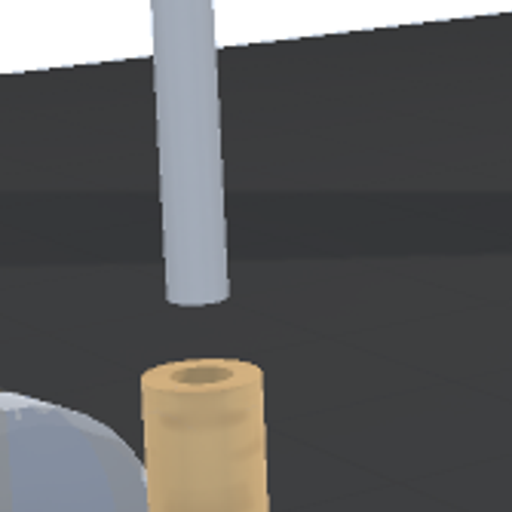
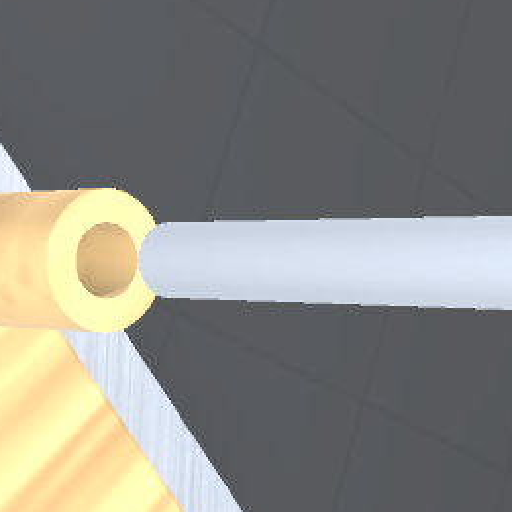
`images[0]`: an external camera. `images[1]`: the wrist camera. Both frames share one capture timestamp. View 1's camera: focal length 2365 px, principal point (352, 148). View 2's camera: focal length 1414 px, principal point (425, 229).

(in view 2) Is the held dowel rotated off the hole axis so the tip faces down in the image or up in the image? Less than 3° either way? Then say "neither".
neither

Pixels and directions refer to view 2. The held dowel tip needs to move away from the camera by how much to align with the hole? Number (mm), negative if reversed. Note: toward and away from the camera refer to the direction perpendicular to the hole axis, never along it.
0.1
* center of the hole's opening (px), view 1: (201, 375)
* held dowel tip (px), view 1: (197, 297)
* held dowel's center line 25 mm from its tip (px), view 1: (185, 57)
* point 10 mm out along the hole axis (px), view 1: (197, 281)
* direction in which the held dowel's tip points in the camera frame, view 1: [0.04, 0.98, 0.17]
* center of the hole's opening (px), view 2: (107, 260)
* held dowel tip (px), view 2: (168, 259)
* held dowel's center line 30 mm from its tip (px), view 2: (447, 262)
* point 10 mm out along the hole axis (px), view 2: (182, 260)
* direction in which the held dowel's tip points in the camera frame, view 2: [-0.77, 0.01, 0.64]
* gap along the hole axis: 8.3 mm
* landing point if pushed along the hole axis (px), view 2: (106, 259)
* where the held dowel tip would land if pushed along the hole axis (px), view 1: (201, 375)
